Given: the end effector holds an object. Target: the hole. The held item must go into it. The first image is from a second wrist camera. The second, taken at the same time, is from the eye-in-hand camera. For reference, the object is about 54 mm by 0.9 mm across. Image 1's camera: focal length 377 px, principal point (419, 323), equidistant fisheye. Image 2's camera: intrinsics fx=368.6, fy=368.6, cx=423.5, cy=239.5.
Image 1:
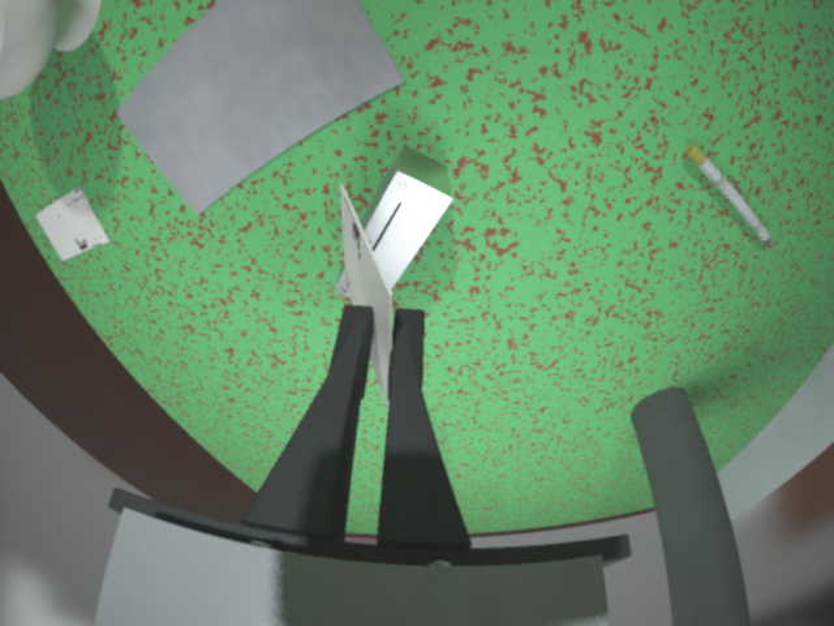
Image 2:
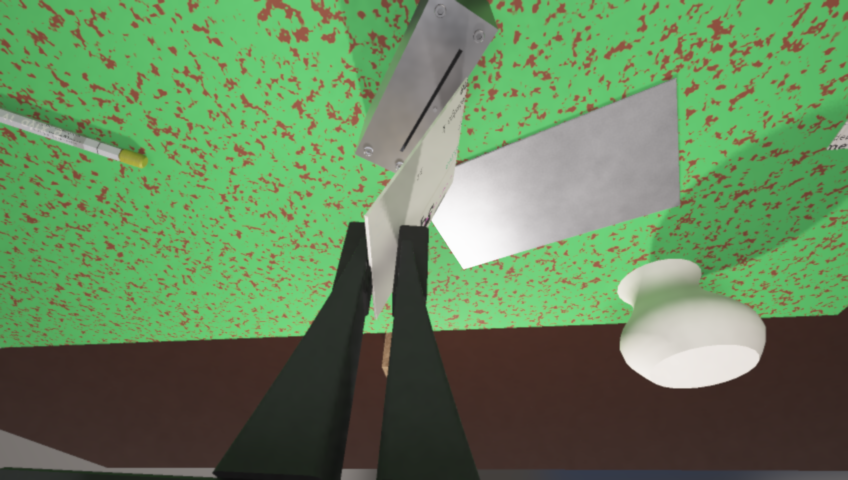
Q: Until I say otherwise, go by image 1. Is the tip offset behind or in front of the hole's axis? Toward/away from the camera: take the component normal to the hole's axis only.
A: In front
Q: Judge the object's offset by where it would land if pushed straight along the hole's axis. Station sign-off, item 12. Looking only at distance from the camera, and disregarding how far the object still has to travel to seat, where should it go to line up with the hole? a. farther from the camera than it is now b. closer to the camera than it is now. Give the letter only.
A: a
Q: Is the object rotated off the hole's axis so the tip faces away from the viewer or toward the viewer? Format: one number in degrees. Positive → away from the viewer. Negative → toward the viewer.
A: 9
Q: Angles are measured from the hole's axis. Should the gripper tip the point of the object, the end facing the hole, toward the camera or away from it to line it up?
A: Toward the camera
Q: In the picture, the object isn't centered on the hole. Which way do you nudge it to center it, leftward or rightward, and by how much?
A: Rightward, 16.8 mm
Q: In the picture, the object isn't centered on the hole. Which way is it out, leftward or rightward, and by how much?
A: Leftward, 16.8 mm
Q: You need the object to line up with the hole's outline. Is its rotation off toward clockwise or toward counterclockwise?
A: It's off toward counterclockwise.
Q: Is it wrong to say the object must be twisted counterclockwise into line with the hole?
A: Yes
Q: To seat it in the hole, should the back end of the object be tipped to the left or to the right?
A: left
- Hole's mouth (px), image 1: (376, 244)
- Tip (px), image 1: (343, 236)
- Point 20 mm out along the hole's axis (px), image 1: (371, 267)
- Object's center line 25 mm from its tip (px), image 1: (353, 262)
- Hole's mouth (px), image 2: (428, 105)
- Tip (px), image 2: (458, 135)
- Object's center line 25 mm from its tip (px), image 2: (439, 166)
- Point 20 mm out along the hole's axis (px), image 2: (426, 127)
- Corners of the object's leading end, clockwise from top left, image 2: (465, 80), (467, 81), (453, 179), (451, 179)
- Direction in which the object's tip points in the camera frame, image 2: [0.38, -0.69, 0.62]
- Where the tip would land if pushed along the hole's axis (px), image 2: (458, 126)
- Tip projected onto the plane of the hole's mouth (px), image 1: (346, 227)
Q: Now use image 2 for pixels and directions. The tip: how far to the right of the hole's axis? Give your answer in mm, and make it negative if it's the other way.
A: 13.9
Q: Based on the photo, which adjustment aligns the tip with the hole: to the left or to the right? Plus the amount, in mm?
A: 13.9 mm left
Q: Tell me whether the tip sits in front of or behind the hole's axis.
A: Behind
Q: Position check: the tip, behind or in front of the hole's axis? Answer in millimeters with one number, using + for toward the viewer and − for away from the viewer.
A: -10.6
